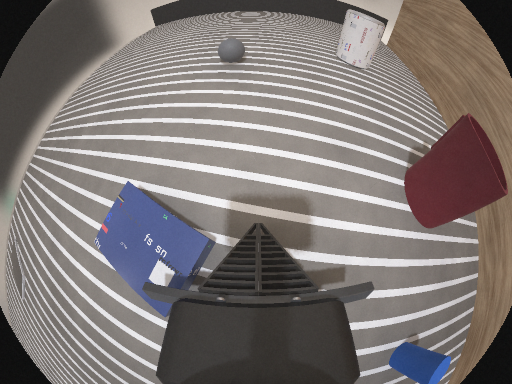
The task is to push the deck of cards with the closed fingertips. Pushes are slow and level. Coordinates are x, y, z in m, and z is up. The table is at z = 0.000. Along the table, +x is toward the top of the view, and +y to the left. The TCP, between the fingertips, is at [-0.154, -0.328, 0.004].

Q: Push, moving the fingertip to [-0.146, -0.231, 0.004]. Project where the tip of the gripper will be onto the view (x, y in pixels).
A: [146, 211]

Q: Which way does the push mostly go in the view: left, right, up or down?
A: left

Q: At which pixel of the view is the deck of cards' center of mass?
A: [145, 244]

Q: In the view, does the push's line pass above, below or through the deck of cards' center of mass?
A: Above it

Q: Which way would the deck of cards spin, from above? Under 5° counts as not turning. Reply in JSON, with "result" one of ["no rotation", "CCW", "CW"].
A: {"result": "CCW"}

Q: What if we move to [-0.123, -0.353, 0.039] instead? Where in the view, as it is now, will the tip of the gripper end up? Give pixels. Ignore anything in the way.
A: [298, 163]

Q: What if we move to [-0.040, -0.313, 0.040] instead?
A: [241, 86]

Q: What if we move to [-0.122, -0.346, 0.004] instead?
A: [281, 185]
